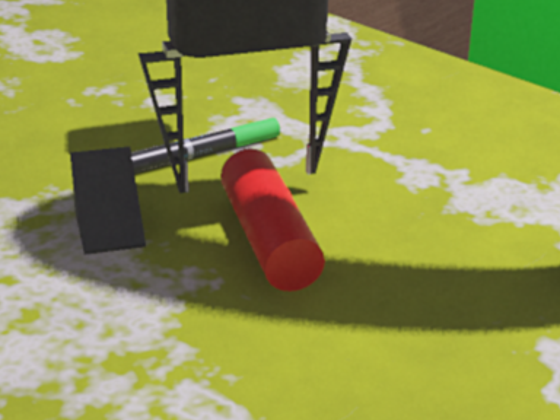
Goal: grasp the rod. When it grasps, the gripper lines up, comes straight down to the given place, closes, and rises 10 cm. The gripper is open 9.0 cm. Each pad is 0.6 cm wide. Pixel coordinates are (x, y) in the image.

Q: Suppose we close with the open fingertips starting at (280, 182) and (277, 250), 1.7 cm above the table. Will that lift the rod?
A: No
